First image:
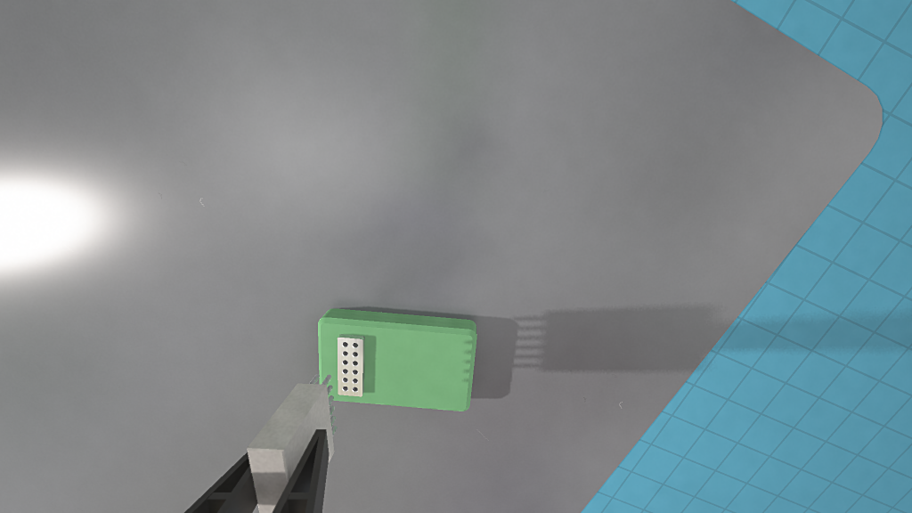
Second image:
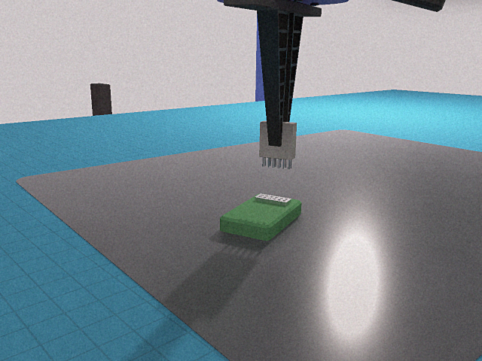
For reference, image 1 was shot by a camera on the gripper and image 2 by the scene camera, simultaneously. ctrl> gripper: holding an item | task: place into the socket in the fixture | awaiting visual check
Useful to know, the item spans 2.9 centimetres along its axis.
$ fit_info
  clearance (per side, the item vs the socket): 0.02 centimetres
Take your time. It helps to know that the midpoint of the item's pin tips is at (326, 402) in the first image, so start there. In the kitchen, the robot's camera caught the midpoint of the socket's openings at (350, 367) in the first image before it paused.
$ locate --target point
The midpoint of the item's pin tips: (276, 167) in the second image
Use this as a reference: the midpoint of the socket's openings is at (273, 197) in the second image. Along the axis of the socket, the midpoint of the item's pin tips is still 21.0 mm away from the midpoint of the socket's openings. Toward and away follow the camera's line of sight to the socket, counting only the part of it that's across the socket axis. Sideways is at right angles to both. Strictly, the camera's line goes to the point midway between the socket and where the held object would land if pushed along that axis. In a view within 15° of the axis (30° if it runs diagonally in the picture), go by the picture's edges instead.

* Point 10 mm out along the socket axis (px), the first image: (340, 385)
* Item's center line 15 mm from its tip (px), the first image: (302, 441)
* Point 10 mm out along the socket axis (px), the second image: (273, 183)
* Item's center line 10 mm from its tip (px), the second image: (277, 152)
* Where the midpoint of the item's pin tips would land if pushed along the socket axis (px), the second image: (275, 198)
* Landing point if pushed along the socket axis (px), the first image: (348, 363)
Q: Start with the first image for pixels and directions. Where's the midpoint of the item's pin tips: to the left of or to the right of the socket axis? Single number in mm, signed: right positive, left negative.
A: -1.3
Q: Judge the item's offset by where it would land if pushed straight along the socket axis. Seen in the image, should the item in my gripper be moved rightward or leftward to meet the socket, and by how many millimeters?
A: Rightward, 1.3 mm
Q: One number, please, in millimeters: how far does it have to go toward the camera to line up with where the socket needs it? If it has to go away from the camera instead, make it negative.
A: -1.3 mm
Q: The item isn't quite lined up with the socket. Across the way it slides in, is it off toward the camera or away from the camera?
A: toward
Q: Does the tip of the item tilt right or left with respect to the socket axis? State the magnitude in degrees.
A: 1.6 degrees right
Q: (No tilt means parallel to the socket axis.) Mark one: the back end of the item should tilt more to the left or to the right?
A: right
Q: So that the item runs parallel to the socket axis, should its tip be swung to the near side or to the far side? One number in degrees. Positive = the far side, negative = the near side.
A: 1.4
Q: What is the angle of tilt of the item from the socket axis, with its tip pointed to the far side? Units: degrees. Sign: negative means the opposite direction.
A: -1.4
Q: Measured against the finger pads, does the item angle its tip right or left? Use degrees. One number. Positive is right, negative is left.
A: 3.8
